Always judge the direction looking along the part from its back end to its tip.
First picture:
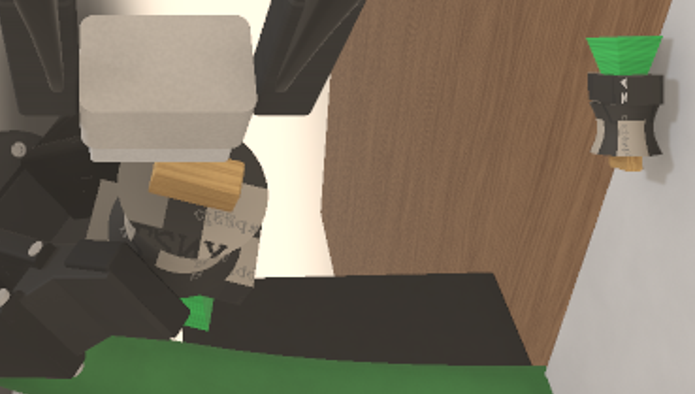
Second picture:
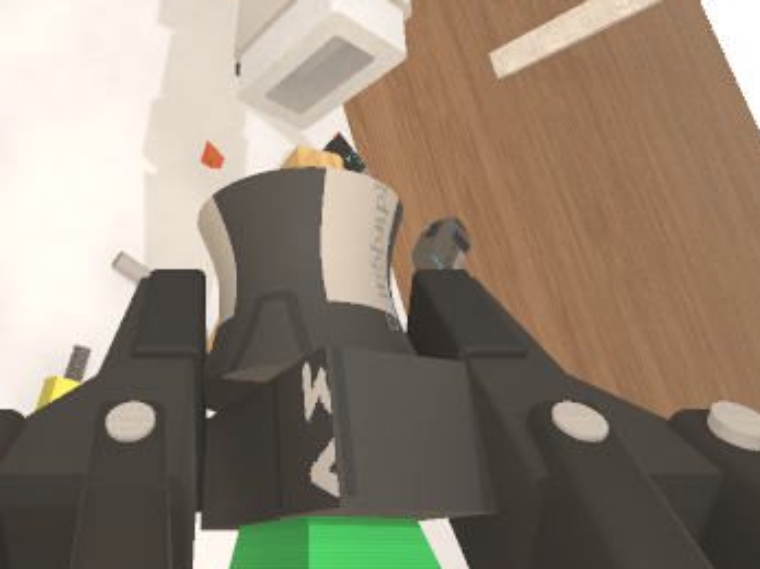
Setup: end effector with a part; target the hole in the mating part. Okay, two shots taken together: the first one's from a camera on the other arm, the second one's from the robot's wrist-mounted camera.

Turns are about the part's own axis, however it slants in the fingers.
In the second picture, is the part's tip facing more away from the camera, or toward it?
away
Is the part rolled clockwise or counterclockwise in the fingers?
clockwise
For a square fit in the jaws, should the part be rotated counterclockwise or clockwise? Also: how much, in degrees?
counterclockwise, 20 deg
